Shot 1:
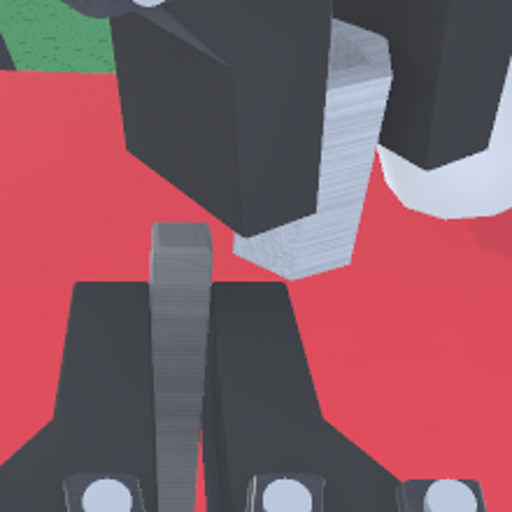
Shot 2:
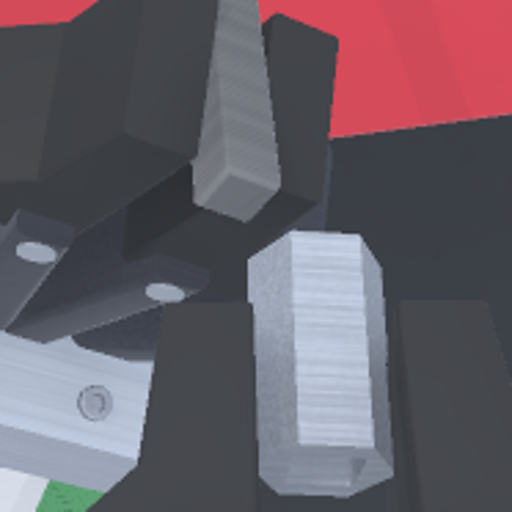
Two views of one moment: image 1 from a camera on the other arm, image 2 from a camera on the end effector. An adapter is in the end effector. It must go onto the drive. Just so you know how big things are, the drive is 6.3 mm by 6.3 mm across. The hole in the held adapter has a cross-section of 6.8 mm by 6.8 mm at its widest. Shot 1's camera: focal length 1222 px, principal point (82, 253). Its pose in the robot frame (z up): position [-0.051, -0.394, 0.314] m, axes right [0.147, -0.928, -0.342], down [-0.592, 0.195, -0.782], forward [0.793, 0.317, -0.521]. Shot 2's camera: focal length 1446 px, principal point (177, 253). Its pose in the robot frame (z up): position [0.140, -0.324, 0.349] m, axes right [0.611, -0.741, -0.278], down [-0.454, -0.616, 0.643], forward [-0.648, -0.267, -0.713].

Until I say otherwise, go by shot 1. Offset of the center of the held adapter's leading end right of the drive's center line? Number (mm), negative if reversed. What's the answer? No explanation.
11.3
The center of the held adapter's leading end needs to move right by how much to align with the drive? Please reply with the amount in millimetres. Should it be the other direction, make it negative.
-11.3
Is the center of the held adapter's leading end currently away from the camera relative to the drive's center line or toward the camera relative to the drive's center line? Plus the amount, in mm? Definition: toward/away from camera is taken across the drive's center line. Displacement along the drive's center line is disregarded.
Toward, 1.8 mm
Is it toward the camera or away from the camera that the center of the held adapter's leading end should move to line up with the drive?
Away
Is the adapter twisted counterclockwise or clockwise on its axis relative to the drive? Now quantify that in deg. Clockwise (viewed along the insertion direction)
Counterclockwise, 24.8°
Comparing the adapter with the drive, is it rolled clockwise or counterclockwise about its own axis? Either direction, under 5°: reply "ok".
Counterclockwise
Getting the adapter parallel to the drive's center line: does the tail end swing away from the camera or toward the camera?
Away
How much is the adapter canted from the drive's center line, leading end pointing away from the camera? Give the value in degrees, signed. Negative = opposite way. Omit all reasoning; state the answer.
8.7
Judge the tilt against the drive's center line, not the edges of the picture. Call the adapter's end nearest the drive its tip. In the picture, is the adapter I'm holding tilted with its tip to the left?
Yes
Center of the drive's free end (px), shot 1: (182, 234)
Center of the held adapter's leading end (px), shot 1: (290, 239)
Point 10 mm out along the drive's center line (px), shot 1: (187, 149)
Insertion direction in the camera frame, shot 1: [-0.01, 0.85, 0.52]
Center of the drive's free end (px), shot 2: (238, 198)
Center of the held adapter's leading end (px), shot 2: (314, 261)
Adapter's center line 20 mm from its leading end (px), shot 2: (322, 445)
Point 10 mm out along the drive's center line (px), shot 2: (246, 279)
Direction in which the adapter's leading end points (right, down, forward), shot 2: [0.01, -0.85, 0.52]
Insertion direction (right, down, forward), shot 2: [-0.05, -0.77, 0.64]
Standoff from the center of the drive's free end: 1.4 mm
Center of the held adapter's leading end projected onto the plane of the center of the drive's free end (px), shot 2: (312, 250)
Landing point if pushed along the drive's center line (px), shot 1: (288, 251)
